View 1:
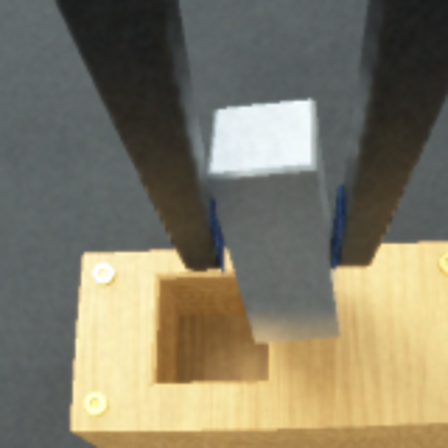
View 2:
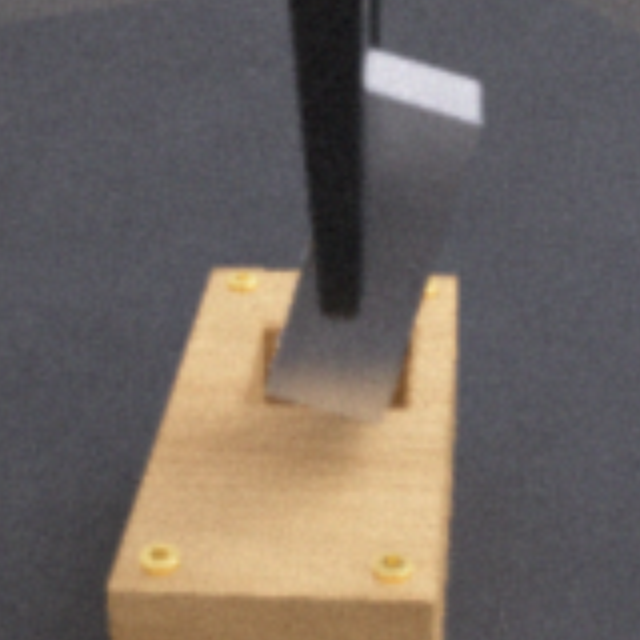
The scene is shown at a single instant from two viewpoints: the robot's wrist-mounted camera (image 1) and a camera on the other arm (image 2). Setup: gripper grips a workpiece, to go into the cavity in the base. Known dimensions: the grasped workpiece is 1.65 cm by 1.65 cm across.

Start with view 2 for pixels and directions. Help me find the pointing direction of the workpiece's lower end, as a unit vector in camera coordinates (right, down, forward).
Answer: [-0.30, 0.88, 0.38]

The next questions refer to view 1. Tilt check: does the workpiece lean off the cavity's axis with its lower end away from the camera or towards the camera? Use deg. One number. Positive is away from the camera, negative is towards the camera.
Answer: -17

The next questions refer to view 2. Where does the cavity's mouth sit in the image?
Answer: (330,363)

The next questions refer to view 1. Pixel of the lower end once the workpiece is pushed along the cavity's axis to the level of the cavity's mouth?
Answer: (298,318)

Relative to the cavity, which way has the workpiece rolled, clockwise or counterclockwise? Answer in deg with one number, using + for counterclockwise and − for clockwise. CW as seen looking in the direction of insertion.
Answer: 0

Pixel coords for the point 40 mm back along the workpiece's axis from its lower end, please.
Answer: (267,162)

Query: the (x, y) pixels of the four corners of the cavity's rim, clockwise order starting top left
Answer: (158,276), (267,273), (268,380), (154,382)

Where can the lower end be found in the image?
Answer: (297,308)

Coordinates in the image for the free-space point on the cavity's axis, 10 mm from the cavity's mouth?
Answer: (205,310)

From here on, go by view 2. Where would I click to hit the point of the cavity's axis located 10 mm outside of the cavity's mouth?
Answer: (330,304)

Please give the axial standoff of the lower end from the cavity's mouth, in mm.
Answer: 6.7 mm

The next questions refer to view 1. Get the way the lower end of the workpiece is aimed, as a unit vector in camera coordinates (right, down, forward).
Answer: [0.11, 0.60, 0.79]

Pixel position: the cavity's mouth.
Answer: (211,326)

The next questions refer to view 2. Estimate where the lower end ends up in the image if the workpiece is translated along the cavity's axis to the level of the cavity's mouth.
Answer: (327,428)

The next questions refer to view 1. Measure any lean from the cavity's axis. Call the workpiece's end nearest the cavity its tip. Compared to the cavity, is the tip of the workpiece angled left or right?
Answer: Right.

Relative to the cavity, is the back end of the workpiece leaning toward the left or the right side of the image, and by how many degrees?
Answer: Toward the left side, 2 degrees

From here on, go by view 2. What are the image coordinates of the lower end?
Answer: (326,387)

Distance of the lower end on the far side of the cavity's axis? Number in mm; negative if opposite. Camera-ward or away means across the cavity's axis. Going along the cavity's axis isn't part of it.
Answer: -18.3
